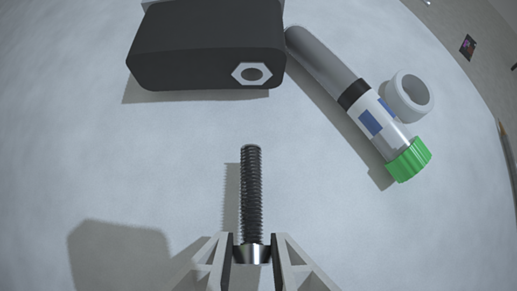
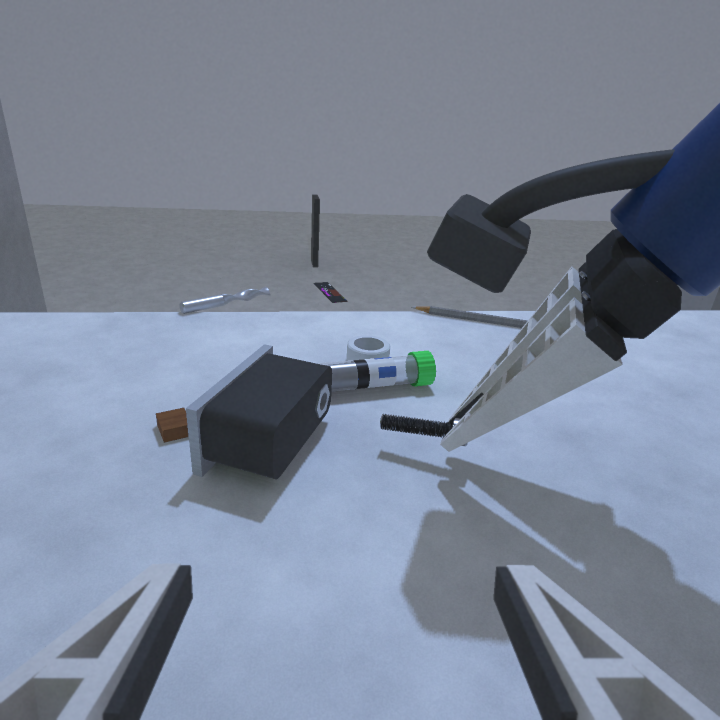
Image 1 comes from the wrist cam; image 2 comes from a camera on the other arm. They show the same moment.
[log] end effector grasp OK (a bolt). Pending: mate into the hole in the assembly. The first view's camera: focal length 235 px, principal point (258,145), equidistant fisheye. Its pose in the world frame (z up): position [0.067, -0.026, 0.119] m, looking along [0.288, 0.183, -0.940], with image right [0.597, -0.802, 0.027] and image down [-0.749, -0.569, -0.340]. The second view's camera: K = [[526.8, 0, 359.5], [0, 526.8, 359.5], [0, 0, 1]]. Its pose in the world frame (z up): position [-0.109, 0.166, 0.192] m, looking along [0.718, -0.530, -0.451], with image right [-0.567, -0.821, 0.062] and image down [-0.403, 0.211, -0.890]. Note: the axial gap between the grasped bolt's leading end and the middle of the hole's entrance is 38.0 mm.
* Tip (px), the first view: (251,148)
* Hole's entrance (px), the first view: (251,74)
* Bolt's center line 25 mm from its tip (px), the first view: (251,202)
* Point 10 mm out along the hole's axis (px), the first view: (251,90)
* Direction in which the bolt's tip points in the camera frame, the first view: [-0.02, -0.90, 0.44]
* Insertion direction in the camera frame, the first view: [0.00, -0.94, 0.34]
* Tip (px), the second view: (381,421)
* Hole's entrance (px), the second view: (323,401)
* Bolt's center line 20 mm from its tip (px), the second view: (414,425)
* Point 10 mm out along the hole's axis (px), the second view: (338,404)
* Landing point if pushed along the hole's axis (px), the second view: (323,407)
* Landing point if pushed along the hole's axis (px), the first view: (251,79)

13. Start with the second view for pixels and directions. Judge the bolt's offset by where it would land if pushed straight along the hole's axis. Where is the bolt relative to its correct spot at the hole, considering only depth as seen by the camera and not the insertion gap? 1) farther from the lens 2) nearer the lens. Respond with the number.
1

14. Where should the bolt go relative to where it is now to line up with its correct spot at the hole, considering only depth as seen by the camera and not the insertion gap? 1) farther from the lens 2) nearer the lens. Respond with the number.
2

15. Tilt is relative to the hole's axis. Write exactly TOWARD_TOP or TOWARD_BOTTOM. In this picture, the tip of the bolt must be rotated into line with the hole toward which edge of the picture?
TOWARD_TOP

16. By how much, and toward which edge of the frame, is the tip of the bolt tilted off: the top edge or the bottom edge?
5° toward the bottom edge

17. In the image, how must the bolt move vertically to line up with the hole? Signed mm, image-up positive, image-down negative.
+3.7 mm

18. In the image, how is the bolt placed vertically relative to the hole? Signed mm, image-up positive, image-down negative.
-3.7 mm

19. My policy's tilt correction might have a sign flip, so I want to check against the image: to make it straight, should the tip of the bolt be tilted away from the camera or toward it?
The tip should be tilted toward the camera.

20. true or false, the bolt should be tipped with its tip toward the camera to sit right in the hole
true

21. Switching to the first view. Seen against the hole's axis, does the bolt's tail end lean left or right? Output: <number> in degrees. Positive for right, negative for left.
1
